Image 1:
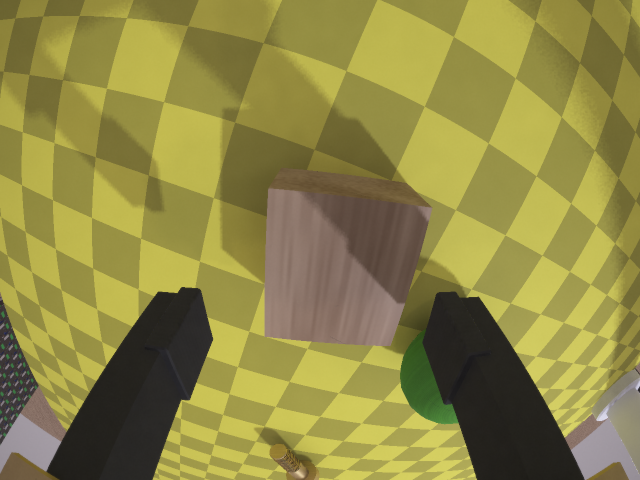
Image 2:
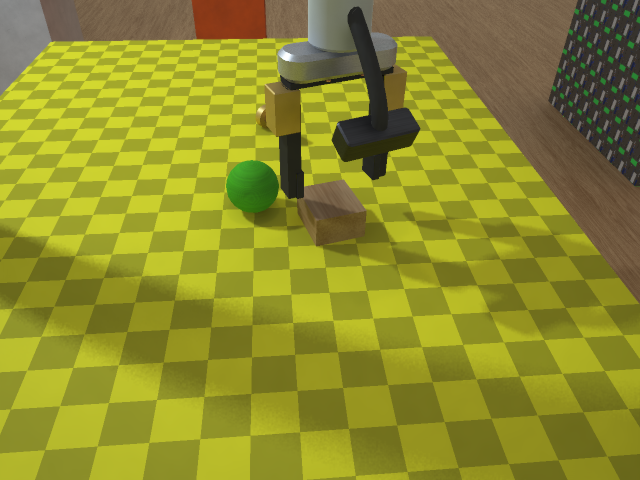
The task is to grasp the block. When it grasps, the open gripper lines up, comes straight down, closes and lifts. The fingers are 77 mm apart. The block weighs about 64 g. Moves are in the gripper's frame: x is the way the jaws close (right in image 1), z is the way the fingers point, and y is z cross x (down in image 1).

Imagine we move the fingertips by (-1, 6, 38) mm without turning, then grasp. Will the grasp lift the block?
Yes.
